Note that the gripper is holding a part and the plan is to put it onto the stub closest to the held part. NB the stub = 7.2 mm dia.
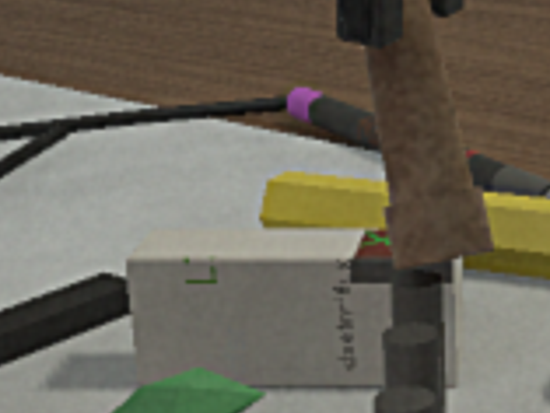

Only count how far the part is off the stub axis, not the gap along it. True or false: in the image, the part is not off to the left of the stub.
True
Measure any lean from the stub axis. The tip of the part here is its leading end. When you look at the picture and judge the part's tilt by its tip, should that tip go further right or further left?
The tip should go further left.
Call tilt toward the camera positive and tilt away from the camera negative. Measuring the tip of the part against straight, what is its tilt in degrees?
+19°
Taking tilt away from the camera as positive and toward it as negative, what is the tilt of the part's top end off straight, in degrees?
+19°
